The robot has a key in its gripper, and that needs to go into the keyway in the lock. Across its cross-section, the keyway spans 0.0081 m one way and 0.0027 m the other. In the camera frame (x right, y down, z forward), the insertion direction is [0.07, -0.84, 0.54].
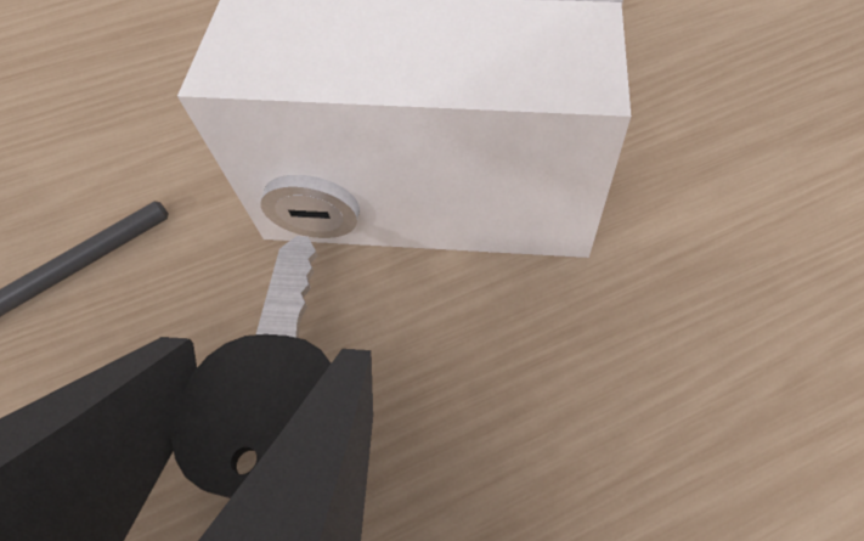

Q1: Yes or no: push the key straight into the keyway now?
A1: Yes. It's lined up and straight, so push it straight in.
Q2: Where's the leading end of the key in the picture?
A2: [303, 238]
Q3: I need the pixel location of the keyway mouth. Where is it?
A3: [309, 214]
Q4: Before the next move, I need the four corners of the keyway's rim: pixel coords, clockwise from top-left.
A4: [287, 209], [328, 211], [331, 218], [291, 216]
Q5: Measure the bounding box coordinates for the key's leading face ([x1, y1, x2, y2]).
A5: [296, 235, 310, 241]
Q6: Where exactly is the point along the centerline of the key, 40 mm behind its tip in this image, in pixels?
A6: [247, 456]
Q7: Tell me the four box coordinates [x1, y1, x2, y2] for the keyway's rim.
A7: [287, 209, 331, 218]
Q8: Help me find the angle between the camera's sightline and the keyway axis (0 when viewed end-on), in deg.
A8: 60°
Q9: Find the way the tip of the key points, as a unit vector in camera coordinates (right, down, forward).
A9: [0.07, -0.84, 0.54]
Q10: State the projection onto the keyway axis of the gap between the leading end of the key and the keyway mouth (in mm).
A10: 5.6 mm
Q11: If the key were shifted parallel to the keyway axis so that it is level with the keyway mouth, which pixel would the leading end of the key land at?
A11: [309, 214]
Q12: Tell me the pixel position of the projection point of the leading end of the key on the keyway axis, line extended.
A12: [303, 238]
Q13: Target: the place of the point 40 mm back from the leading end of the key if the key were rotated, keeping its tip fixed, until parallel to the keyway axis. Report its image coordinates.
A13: [247, 456]
